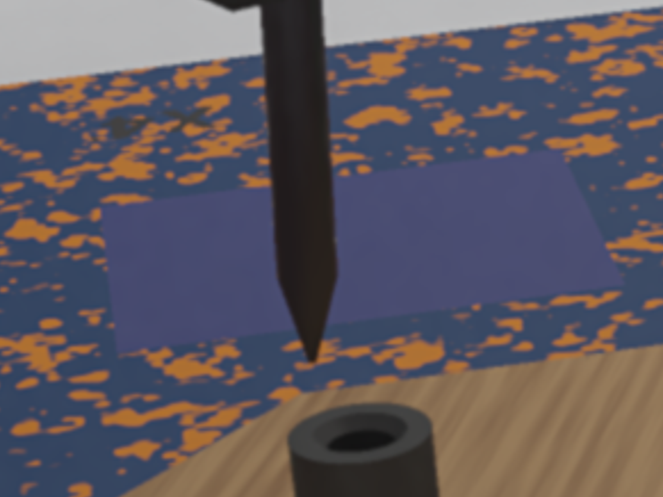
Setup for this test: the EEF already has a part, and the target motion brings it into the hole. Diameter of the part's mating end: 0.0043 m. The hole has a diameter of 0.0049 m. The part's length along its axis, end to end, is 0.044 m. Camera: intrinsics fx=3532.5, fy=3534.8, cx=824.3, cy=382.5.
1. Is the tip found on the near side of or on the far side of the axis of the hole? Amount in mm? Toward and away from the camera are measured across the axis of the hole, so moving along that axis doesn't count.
near side, 1 mm
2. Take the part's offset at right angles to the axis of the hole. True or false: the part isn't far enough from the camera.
True
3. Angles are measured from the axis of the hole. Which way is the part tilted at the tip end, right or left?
Left
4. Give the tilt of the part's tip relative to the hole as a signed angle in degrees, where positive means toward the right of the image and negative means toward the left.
-3°
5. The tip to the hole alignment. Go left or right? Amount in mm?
right, 3 mm
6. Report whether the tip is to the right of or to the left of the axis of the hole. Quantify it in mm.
left, 3 mm
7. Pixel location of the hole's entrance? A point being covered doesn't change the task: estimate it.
(359, 432)
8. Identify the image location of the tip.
(312, 362)
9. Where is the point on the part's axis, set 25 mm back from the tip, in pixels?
(291, 14)
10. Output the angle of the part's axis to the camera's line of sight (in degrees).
69 degrees
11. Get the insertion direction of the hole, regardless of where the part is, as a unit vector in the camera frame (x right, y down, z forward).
[0.05, 0.91, 0.41]
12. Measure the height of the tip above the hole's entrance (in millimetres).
6 mm
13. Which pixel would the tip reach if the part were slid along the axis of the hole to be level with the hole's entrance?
(322, 441)
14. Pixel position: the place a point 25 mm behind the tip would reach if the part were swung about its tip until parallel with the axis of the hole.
(271, 18)
